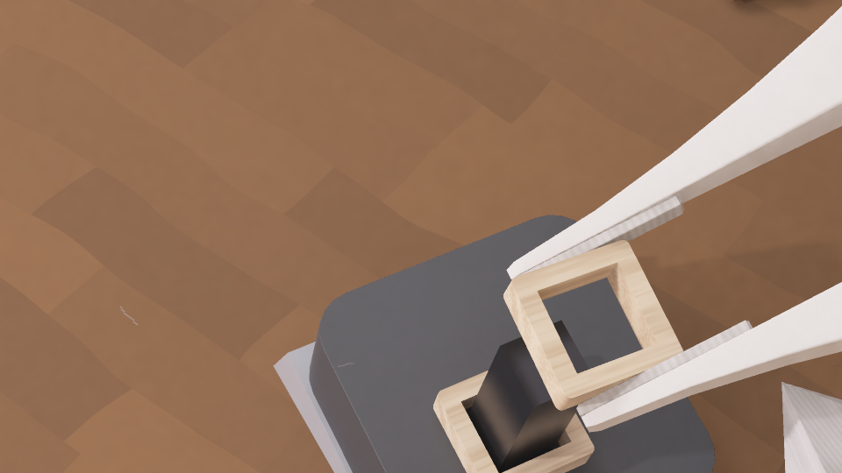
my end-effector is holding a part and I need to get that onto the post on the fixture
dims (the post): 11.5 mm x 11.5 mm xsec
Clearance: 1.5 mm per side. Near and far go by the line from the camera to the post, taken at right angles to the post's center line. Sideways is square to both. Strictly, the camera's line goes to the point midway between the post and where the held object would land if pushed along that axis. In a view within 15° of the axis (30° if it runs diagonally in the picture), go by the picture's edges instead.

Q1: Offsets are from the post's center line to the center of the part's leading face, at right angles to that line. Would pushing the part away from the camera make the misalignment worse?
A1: Yes
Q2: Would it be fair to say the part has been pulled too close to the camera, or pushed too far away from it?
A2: pushed
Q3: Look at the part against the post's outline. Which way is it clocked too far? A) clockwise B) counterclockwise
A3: A
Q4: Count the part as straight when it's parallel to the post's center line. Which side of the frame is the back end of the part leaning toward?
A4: Right
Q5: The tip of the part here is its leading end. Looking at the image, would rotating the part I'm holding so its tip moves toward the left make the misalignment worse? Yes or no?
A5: Yes
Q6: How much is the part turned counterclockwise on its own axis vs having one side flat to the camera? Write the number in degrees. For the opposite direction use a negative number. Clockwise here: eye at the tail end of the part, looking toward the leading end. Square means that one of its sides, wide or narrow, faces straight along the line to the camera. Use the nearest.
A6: -30
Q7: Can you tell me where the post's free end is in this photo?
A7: [547, 363]
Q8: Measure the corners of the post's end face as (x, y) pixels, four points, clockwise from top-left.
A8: [499, 345], [561, 319], [595, 380], [533, 407]
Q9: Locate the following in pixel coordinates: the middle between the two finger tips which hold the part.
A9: [547, 350]
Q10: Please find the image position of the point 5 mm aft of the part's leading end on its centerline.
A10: [595, 319]
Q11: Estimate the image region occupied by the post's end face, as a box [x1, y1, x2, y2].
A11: [499, 319, 595, 407]
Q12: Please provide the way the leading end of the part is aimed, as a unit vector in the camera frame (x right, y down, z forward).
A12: [-0.19, 0.41, 0.89]
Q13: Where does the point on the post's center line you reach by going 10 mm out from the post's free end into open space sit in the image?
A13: [561, 338]
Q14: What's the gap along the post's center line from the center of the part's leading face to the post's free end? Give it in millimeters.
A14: 7.8 mm
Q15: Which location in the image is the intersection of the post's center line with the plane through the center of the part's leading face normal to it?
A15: [558, 343]
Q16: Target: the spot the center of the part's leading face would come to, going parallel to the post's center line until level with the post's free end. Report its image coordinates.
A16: [576, 350]
